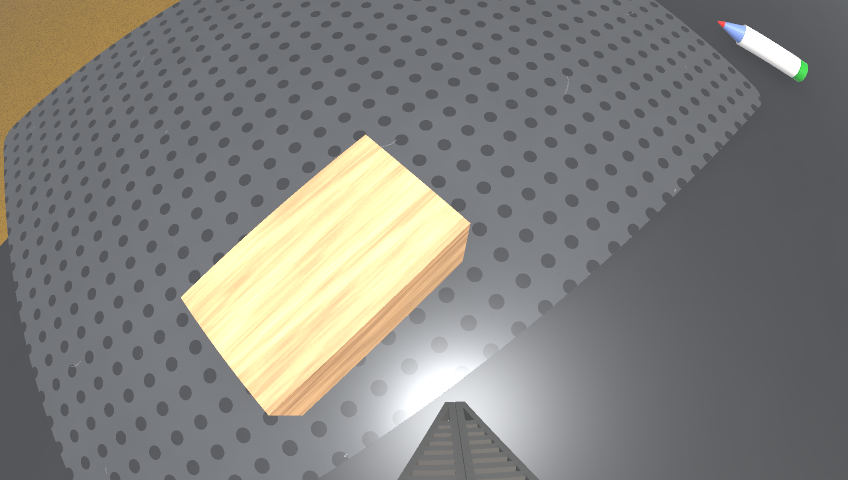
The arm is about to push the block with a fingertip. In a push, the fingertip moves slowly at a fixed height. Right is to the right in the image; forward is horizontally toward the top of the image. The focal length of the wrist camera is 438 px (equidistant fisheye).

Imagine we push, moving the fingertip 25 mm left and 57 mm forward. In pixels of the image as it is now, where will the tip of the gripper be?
(395, 270)

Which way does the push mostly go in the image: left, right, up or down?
up

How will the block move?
It slides, and turns counterclockwise by about 15° (seen from above).

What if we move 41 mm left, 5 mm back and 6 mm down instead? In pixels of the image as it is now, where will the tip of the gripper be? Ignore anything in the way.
(353, 417)

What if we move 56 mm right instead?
(588, 398)
